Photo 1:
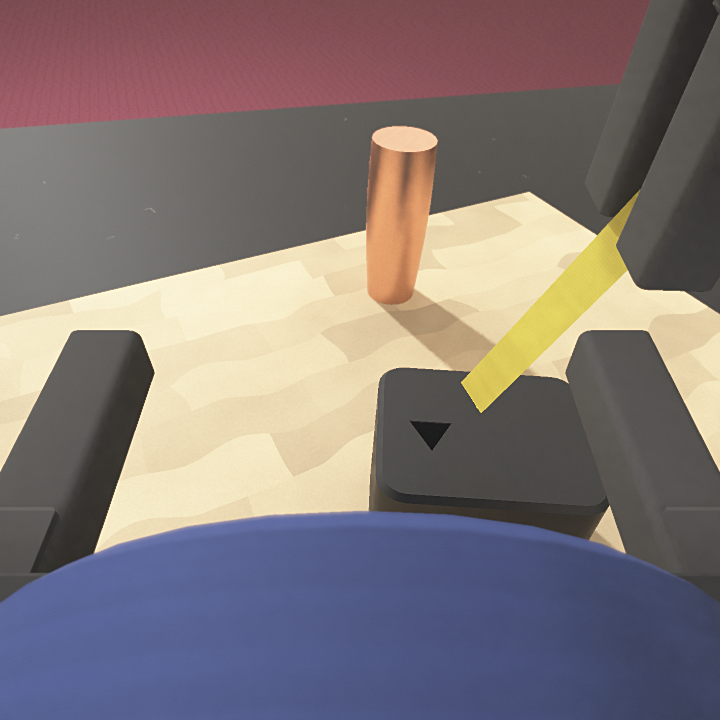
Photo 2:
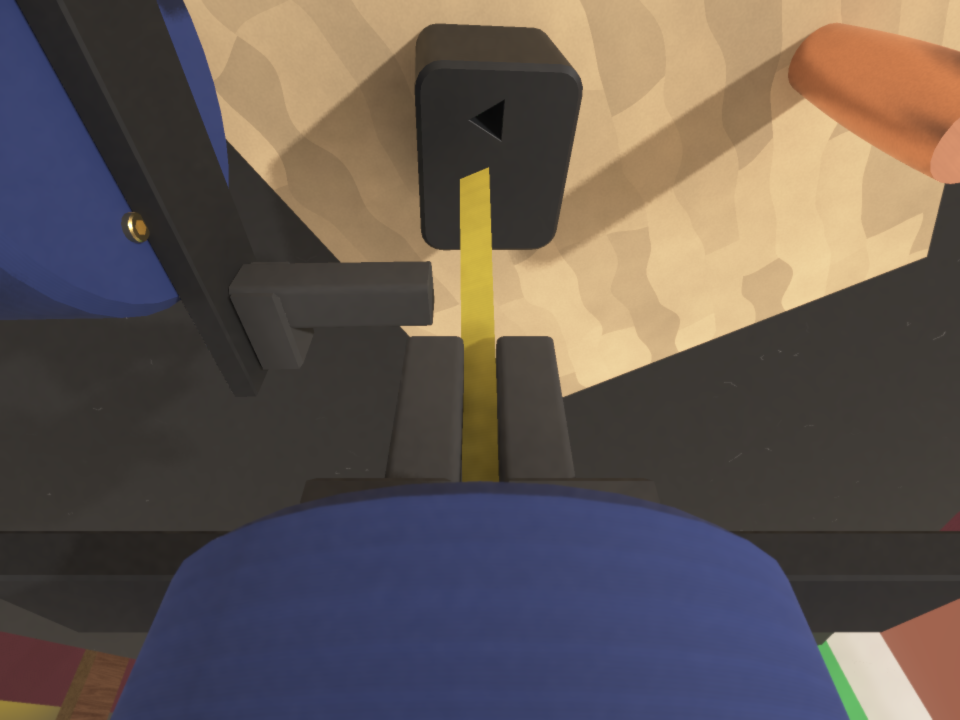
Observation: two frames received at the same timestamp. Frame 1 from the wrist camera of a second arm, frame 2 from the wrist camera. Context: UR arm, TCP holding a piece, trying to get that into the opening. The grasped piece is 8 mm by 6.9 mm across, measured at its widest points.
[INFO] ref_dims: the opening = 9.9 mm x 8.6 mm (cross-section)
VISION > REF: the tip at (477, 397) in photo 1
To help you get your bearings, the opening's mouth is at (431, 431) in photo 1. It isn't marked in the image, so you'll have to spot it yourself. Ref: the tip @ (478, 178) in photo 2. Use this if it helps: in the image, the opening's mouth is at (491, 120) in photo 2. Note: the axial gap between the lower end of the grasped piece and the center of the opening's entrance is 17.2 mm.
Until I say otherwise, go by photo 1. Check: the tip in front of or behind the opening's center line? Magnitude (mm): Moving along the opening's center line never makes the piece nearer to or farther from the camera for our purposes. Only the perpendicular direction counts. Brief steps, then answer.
Photo 1: tip at (477, 397), opening at (431, 431)
Photo 2: tip at (478, 178), opening at (491, 120)
Let g be the gap along the axis, d the offset away from photo 1's camera, and s the offset to the right in photo 1
s ≈ 8.2 mm
In photo 1 it looks 9.1 mm out along the axis: 0.66 g + 0.75 d - 0.03 s = 9.1
In photo 2 it looks -6.9 mm across the axis (right is positive): 0.82 d - 0.57 s = -6.9
Solving: g = 17.2 mm, d = -2.7 mm
Answer: in front, 2.7 mm
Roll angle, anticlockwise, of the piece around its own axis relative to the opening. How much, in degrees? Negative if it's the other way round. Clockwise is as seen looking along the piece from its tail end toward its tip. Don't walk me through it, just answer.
3
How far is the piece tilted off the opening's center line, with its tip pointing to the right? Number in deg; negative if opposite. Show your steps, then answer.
Tip at (477, 397)
30 mm back along its center line: (572, 300)
If it were straight, that would be at (507, 280)
The difference has a component of 69.5 px to the right
At about 5.8 px/mm, that's 69.5 / 5.8 = 12.0 mm
Its tail end leans asin(12.0 / 30) = 24° that way, so its tip points to the left
Answer: -24
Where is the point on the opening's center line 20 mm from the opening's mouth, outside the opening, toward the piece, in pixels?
(443, 370)
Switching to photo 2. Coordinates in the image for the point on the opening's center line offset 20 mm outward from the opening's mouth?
(501, 152)
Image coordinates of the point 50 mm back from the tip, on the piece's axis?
(483, 371)
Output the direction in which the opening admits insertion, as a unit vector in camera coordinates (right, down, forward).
[-0.09, -0.72, 0.69]
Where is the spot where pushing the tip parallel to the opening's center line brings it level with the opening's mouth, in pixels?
(473, 149)
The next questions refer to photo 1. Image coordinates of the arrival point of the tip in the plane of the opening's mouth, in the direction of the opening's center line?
(463, 448)
